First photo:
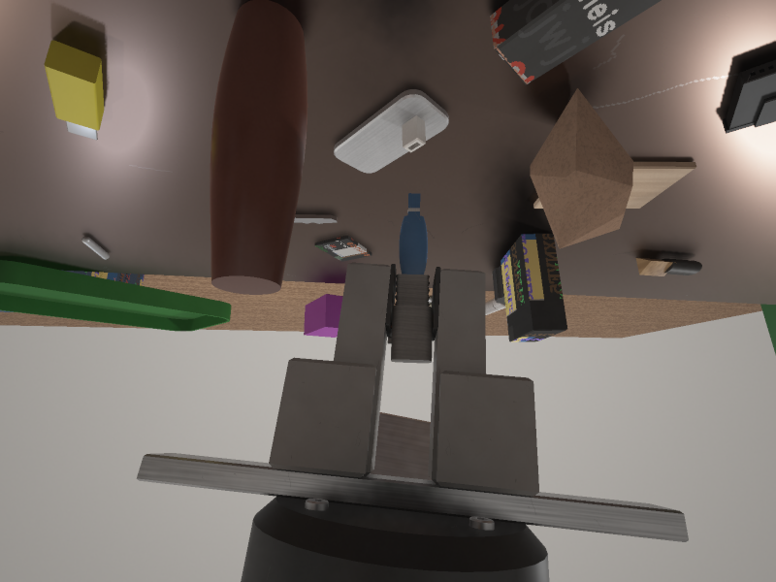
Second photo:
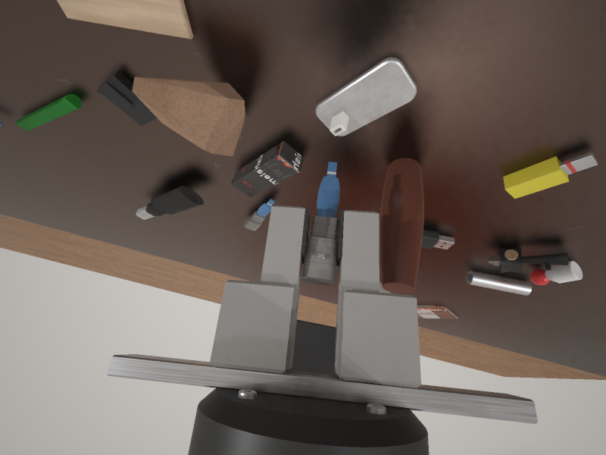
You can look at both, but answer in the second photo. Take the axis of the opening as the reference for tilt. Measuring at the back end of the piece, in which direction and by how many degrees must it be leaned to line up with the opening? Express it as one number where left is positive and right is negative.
+3°
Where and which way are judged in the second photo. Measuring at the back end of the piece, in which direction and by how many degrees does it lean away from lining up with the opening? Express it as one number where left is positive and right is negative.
-3°
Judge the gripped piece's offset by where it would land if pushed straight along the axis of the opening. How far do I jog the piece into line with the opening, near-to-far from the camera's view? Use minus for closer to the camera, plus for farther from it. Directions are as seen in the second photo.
-0.8 mm
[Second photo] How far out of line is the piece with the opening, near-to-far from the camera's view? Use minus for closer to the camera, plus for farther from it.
+0.8 mm
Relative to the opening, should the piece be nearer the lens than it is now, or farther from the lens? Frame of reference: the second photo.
Nearer
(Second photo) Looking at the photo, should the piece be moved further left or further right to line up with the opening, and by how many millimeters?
Further left, 0.7 mm
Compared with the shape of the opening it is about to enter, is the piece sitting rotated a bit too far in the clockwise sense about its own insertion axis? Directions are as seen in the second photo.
Yes
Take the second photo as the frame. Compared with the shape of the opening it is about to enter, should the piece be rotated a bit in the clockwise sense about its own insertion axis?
No
